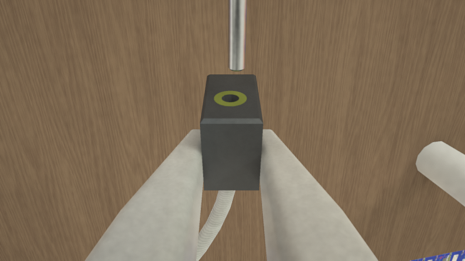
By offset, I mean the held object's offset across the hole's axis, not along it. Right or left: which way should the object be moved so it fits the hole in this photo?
left
